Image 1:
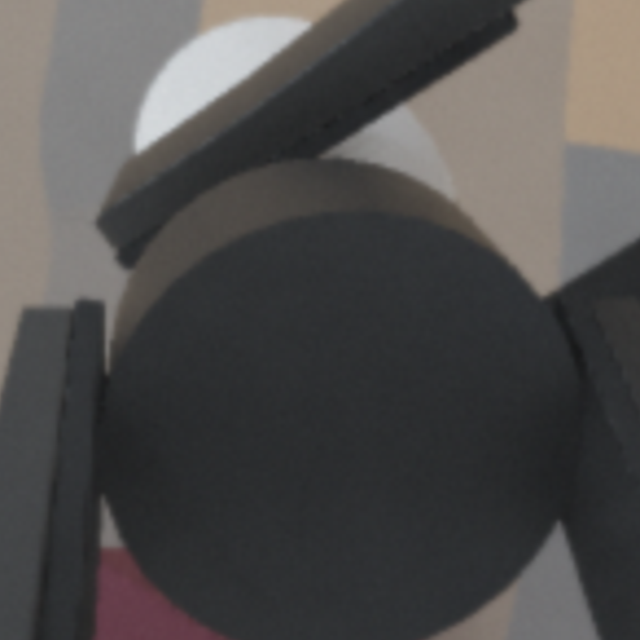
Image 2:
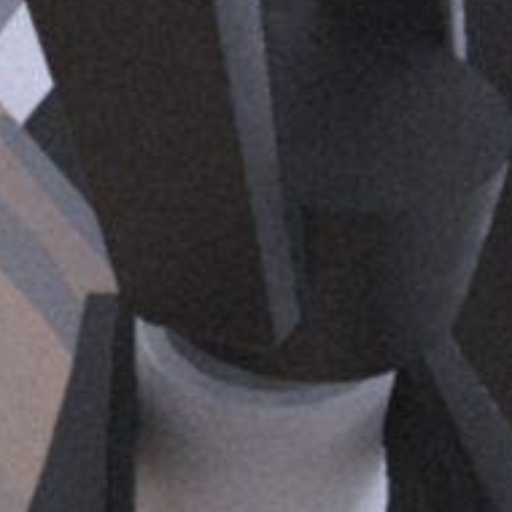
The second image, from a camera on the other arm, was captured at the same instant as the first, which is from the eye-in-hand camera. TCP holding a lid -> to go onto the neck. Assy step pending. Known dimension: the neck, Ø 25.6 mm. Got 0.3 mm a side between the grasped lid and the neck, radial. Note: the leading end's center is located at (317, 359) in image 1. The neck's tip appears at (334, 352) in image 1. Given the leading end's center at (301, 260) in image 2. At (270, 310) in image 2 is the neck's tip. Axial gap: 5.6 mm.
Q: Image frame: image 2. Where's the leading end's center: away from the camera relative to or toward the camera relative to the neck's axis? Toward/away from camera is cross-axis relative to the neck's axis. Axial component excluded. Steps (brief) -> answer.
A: Image 2: leading end at (301, 260), neck at (270, 310)
Image 1: leading end at (317, 359), neck at (334, 352)
Let g be the gap along the axis, d the offset away from image 2's camera, and s the offset to the right in image 2
s ≈ 2.3 mm
In image 2 it looks 4.8 mm out along the axis: 0.73 g + 0.68 d - 0.01 s = 4.8
In image 1 it looks -1.3 mm across the axis (right is positive): -1.0 d - 0.1 s = -1.3
Solving: g = 5.6 mm, d = 1.1 mm
Final answer: Away

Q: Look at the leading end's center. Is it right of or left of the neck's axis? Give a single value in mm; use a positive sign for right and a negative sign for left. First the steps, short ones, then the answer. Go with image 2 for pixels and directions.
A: Leading end at (301, 260), neck at (270, 310)
Gap along the axis ≈ 5.6 mm
Pushed straight on, it lands at (295, 304)
Its miss has a component of 24.1 px right
Scale that way ≈ 10.5 px/mm
Offset = 24.1 / 10.5 = 2.3 mm
Final answer: 2.3

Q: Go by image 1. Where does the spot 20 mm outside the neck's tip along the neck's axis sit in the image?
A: (369, 462)

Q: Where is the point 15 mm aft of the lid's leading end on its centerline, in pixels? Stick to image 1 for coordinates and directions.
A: (340, 431)

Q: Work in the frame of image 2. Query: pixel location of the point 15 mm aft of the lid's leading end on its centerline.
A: (326, 124)

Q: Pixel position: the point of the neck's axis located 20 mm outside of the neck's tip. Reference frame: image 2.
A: (287, 132)

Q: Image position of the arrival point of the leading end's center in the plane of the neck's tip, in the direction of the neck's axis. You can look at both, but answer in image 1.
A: (310, 333)
